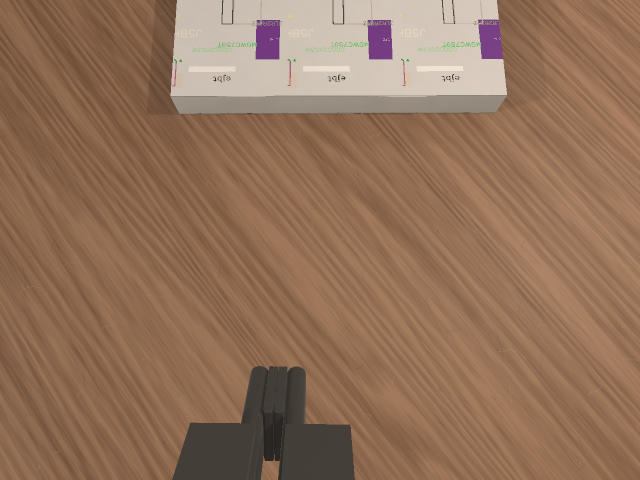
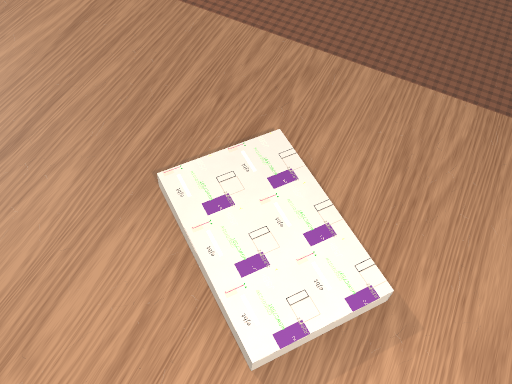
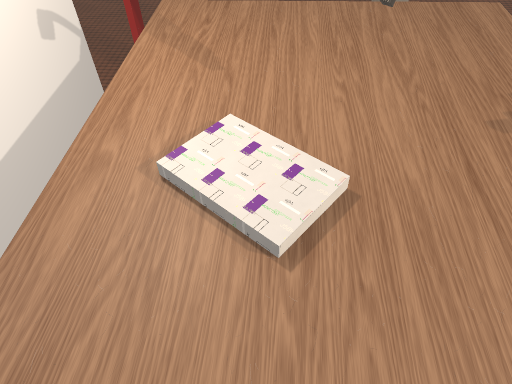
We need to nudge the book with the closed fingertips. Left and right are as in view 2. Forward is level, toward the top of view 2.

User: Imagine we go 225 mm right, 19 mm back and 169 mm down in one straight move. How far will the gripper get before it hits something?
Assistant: About 246 mm
